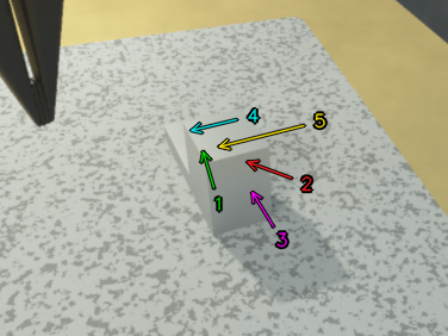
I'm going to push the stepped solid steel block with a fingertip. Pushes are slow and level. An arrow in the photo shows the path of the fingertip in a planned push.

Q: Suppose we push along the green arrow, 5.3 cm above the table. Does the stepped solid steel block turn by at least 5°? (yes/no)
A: yes
